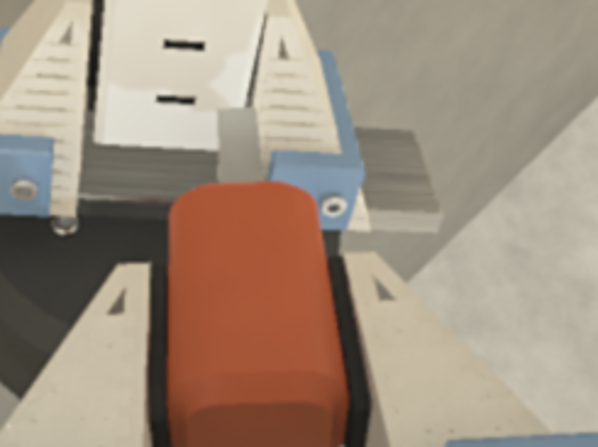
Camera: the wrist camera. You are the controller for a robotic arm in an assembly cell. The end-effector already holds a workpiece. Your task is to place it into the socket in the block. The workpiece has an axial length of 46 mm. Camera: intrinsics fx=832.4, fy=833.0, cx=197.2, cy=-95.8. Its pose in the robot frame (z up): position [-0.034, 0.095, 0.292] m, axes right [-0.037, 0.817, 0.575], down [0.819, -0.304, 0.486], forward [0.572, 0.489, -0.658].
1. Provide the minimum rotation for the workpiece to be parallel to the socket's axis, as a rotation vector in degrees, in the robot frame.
[-1, 1, 1]

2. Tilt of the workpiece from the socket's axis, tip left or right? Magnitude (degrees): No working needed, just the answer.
Right, 1°

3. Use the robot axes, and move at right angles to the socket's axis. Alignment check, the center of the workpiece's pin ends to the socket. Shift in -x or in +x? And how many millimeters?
-x, 6.3 mm

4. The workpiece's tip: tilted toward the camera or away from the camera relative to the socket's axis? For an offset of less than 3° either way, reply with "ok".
ok

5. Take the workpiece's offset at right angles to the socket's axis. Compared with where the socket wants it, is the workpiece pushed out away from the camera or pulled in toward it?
Pushed out

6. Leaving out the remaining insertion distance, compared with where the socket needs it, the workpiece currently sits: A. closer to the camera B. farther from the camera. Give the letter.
B

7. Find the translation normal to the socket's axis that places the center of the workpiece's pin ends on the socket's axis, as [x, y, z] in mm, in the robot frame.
[-6.3, -7.7, -5.2]

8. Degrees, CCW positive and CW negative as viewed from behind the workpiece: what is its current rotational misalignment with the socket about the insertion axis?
9°

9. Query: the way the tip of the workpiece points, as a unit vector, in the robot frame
[0.04, 0.56, -0.83]
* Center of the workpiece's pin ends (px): (236, 137)
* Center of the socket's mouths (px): (179, 73)
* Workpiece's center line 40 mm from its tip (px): (255, 389)
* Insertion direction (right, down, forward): [-0.03, -0.56, 0.83]
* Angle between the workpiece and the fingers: 2°
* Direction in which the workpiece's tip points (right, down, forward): [-0.02, -0.54, 0.84]

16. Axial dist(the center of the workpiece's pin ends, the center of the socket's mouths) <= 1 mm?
No
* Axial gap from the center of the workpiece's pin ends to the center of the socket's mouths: 8.1 mm
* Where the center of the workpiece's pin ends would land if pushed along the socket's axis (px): (233, 99)
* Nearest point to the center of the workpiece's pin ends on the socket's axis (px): (180, 110)
